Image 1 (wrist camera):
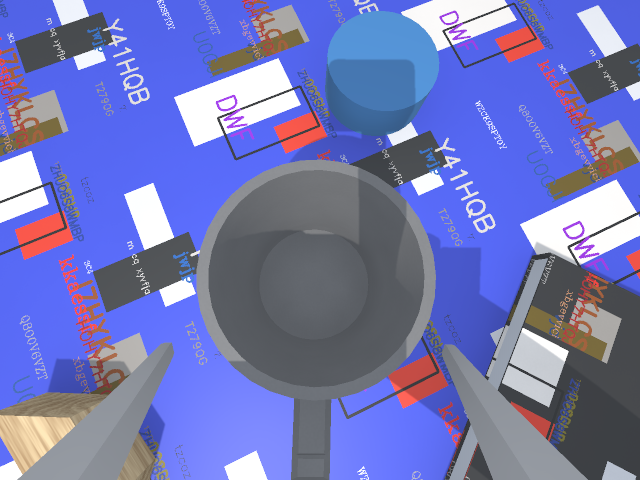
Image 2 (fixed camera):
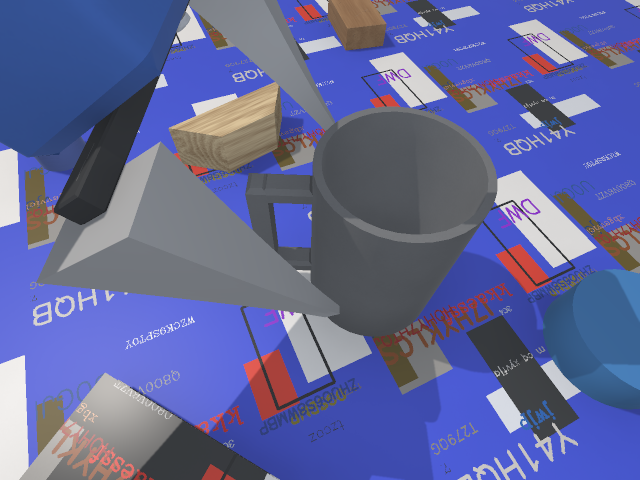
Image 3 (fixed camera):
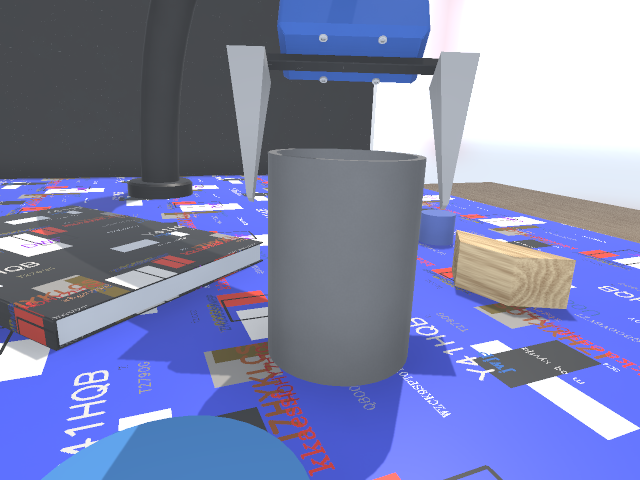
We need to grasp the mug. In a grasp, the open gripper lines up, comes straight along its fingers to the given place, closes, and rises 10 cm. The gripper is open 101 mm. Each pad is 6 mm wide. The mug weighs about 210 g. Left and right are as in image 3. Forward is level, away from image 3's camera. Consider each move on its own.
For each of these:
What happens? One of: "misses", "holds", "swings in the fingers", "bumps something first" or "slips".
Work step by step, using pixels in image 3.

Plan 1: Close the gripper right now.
Open fingertips: (253, 199) and (441, 207)
Their height above the table: 70 mm
Way in: clear.
The fingers overlap it by 22 mm from their tips.
Width at the pads: 49 mm
Once gripped, the pads press on it head-on.
Weight: about 210 g
Center of mass: (341, 263)
The pads can hold that.
Answer: holds

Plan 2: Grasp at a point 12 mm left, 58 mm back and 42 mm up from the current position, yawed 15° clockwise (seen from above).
Open fingertips: (213, 117) and (468, 126)
Their height above the table: 112 mm
Way in: clear.
Between the pads: nothing. They close 22 mm to the side of it.
Answer: misses

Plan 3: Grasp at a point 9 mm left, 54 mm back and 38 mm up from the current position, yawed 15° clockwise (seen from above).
Open fingertips: (222, 128) and (470, 139)
Their height above the table: 108 mm
Way in: clear.
Between the pads: nothing. They close 10 mm short of it.
Answer: misses
